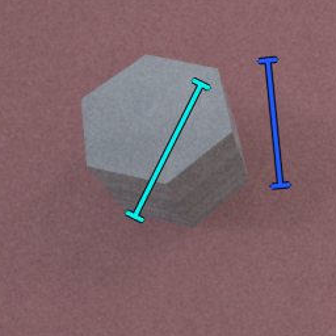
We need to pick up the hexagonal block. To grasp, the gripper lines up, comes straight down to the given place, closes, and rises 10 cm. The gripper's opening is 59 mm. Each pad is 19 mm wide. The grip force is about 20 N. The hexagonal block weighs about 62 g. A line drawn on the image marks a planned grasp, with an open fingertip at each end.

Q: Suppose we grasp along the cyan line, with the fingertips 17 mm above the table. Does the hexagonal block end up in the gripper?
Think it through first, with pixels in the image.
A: Open fingertips: (134, 216) and (201, 84)
Way in: clear.
The fingers overlap it by 17 mm from their tips.
Width at the pads: 47 mm
Once gripped, the pads press on it head-on.
Weight: about 62 g
Center of mass: (170, 142), 1 mm horizontally from the middle of where it's gripped
The pads can hold that.
Answer: Yes.
